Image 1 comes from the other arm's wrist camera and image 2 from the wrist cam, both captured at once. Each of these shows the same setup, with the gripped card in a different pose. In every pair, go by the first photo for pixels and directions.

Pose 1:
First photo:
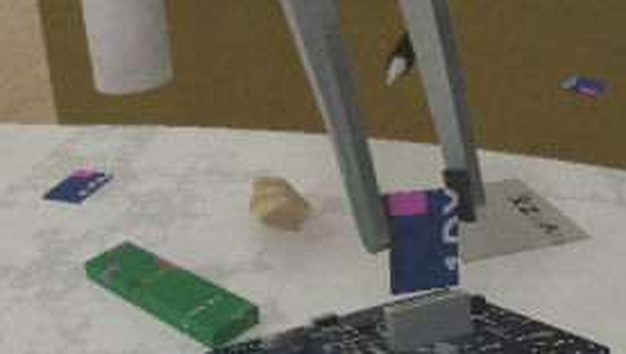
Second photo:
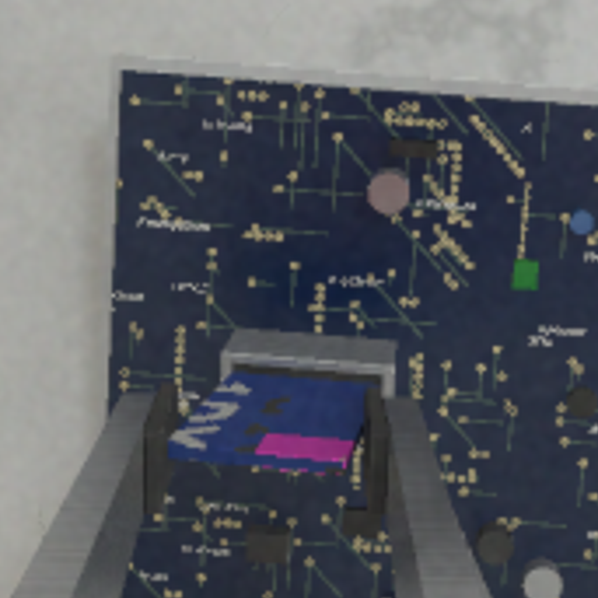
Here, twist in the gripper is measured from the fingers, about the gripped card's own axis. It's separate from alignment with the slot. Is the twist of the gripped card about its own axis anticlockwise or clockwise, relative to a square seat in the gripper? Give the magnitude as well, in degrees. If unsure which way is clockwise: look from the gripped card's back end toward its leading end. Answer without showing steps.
0 degrees

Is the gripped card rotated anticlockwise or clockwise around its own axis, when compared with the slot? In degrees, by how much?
anticlockwise, 2 degrees

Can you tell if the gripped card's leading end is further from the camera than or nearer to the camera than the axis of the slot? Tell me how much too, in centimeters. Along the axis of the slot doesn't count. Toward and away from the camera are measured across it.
0.00 cm

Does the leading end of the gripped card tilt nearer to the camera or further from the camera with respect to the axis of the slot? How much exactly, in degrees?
nearer, 1 degree

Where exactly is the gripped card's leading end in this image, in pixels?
(425, 289)

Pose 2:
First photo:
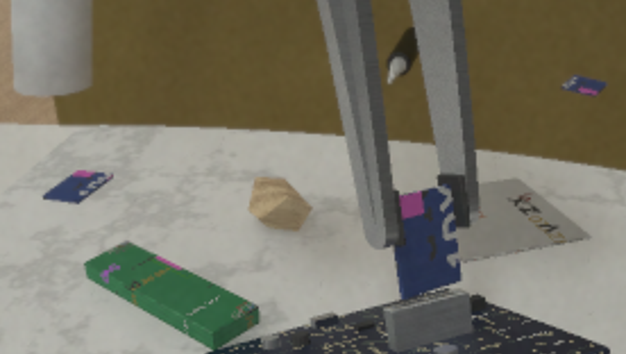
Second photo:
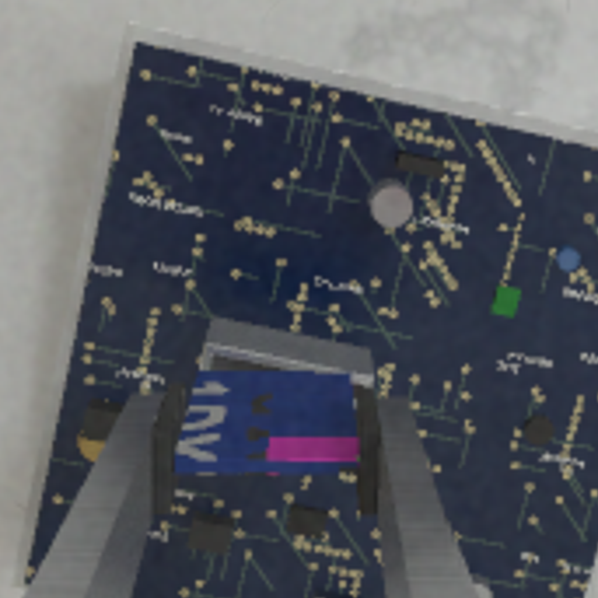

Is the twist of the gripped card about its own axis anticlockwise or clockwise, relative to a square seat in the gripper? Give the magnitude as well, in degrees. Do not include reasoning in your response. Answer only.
0 degrees

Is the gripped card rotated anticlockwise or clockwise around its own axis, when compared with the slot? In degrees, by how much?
anticlockwise, 11 degrees

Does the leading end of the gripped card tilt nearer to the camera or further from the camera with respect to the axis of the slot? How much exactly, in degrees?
0 degrees

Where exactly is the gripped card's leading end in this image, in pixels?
(432, 289)

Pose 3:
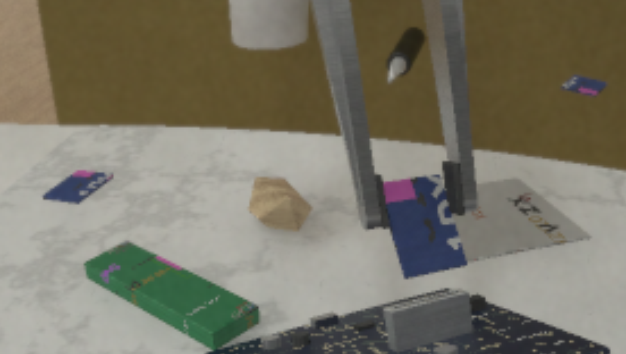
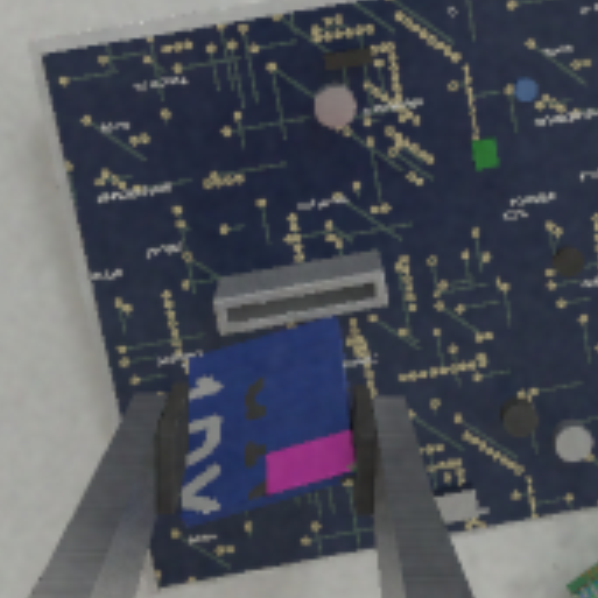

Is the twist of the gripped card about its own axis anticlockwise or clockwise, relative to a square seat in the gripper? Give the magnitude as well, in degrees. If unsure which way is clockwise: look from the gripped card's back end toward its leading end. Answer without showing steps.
anticlockwise, 19 degrees

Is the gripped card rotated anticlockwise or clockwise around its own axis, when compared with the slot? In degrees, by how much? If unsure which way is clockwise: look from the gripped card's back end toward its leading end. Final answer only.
anticlockwise, 8 degrees

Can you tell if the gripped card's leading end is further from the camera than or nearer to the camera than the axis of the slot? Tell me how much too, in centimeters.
further, 0.52 cm

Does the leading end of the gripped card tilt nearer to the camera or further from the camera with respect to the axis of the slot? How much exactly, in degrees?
nearer, 19 degrees

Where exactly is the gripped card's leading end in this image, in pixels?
(436, 271)

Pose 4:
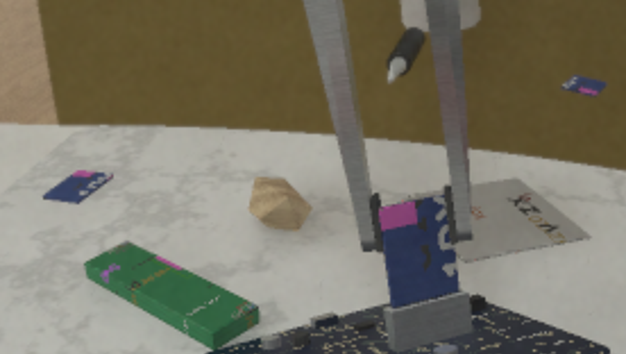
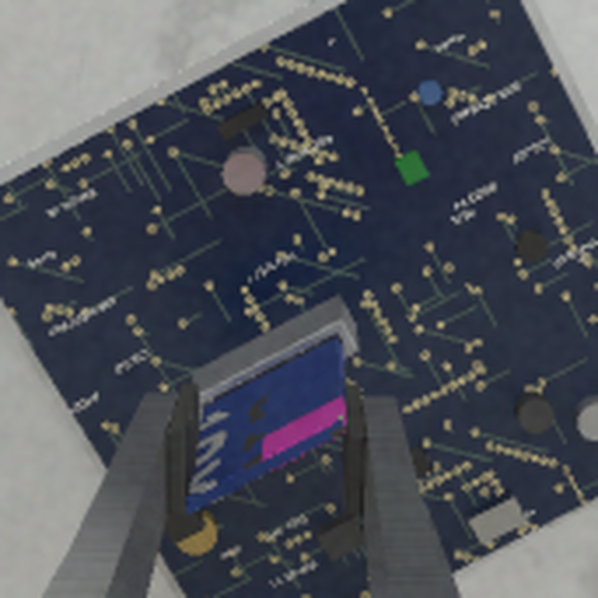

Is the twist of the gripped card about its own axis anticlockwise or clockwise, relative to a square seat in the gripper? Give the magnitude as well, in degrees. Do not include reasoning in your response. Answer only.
anticlockwise, 30 degrees

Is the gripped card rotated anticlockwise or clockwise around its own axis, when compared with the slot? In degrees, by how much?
0 degrees

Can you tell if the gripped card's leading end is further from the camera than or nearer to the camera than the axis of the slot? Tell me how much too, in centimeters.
0.00 cm

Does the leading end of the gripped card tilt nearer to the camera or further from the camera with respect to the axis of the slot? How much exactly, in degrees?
0 degrees

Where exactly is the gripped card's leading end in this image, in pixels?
(426, 298)

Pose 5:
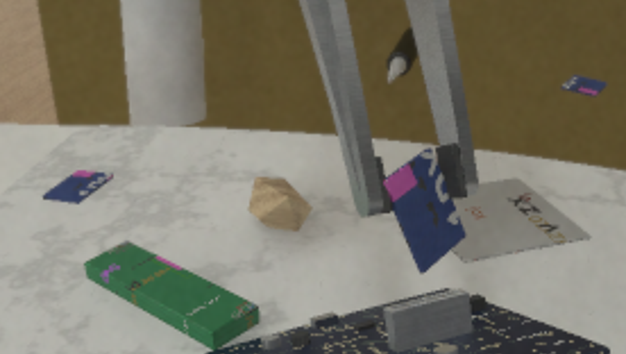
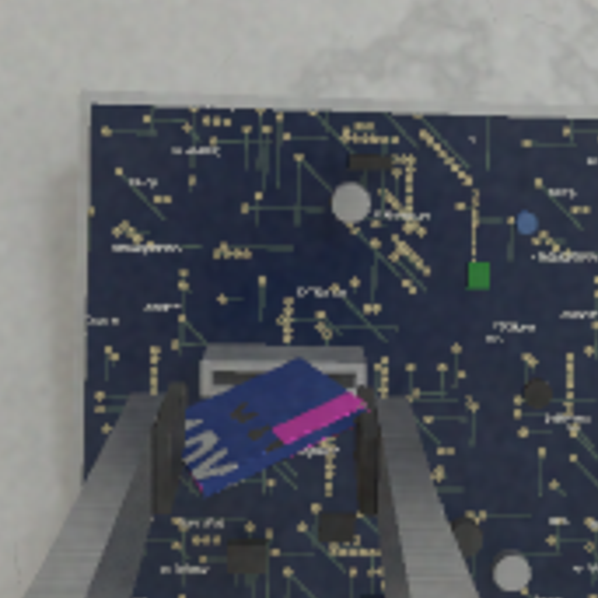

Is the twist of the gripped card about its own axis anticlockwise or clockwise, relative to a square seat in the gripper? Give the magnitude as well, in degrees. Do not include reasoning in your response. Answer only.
anticlockwise, 22 degrees

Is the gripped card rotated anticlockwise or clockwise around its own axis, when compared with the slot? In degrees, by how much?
anticlockwise, 22 degrees

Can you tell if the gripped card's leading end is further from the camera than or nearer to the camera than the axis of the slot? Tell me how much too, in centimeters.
further, 0.26 cm

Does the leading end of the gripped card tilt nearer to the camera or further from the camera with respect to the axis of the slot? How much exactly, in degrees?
further, 9 degrees

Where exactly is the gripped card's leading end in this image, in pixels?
(443, 254)

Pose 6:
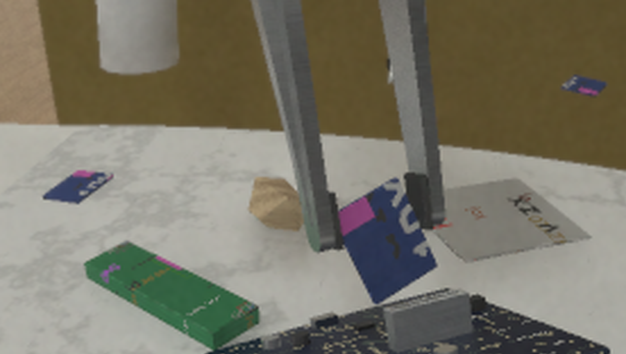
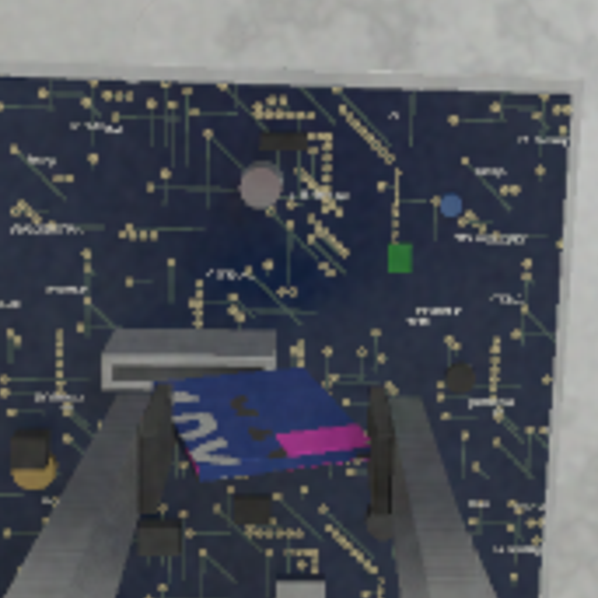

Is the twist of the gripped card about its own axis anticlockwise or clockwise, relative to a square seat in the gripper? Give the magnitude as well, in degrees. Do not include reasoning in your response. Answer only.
0 degrees

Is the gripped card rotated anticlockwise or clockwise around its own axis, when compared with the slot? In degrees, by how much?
0 degrees

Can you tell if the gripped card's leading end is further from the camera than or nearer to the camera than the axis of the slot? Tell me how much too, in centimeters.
nearer, 0.45 cm

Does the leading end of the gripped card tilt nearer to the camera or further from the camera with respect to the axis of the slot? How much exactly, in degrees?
further, 9 degrees

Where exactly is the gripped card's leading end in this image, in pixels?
(406, 285)
